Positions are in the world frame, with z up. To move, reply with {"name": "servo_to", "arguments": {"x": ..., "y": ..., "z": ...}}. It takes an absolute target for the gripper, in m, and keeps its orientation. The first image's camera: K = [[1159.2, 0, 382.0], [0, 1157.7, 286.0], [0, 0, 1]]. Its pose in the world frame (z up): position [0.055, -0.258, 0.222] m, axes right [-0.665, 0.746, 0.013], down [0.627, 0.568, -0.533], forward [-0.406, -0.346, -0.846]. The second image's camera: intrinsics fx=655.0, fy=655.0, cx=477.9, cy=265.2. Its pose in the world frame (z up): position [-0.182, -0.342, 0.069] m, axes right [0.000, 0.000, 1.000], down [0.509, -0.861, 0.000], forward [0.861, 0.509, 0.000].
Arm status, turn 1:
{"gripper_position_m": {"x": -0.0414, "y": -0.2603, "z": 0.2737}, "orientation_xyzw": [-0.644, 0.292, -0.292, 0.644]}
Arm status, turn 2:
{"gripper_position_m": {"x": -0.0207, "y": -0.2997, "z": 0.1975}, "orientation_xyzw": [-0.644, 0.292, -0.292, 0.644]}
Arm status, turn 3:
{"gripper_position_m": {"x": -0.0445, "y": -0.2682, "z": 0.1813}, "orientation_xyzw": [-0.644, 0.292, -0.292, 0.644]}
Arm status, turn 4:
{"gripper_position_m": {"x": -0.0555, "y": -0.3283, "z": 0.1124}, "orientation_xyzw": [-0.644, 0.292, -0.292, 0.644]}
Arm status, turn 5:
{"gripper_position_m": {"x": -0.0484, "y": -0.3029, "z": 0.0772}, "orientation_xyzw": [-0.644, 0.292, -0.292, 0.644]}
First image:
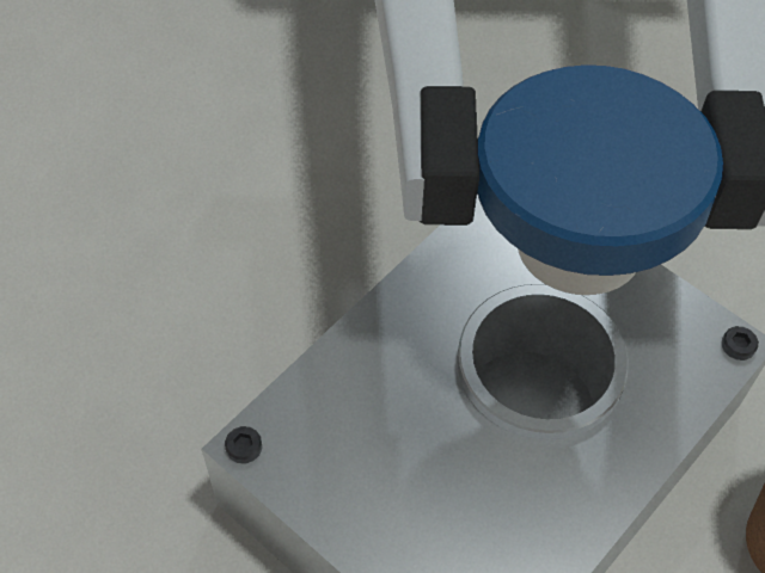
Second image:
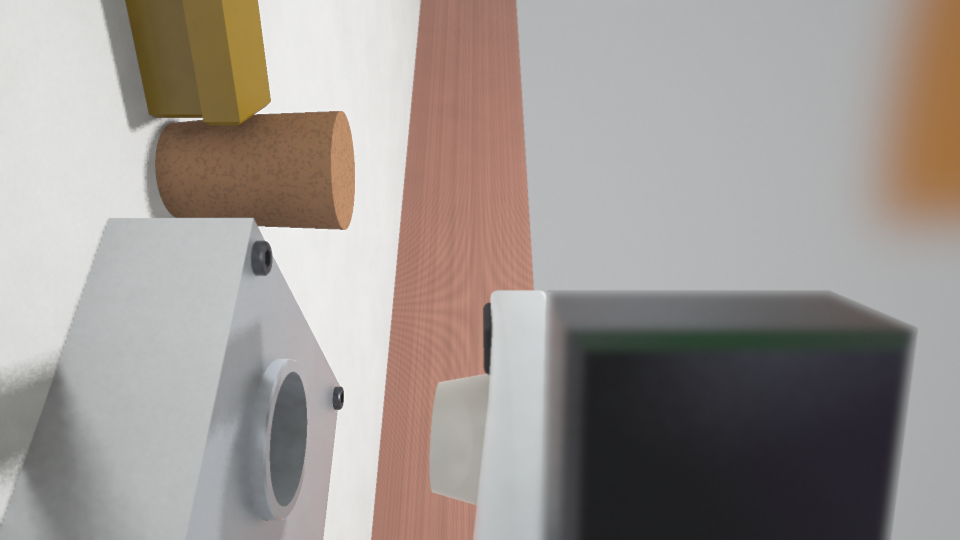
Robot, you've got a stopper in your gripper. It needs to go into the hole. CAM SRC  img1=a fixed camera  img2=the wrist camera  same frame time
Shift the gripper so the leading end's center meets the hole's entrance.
{"name": "servo_to", "arguments": {"x": -0.0435, "y": -0.3017, "z": 0.0465}}
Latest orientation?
[-0.644, 0.292, -0.292, 0.644]
